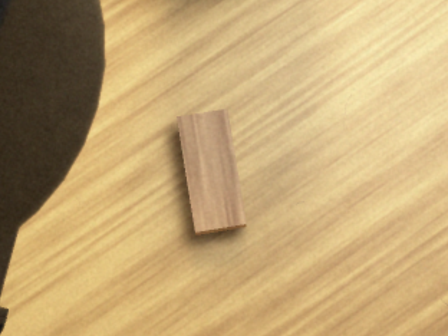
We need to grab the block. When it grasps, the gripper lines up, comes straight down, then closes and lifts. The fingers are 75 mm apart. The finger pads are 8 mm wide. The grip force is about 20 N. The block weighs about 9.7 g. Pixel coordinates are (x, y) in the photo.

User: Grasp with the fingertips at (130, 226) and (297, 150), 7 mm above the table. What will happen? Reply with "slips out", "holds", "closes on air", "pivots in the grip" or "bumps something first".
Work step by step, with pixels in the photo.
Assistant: Way in: clear.
The fingers overlap it by 9 mm from their tips.
Width at the pads: 23 mm
Once gripped, the pads press on it about 15° from head-on.
Weight: about 9.7 g
Center of mass: (211, 172), 6 mm horizontally from the middle of where it's gripped
The pads can hold that.
Answer: holds
